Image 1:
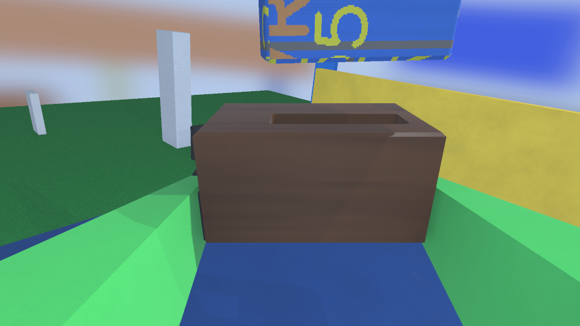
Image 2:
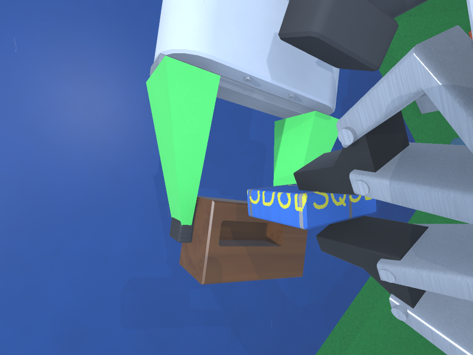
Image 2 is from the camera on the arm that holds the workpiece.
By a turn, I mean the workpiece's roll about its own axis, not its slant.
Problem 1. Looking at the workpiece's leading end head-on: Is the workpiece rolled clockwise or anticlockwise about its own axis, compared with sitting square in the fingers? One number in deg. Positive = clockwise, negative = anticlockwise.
-22.5
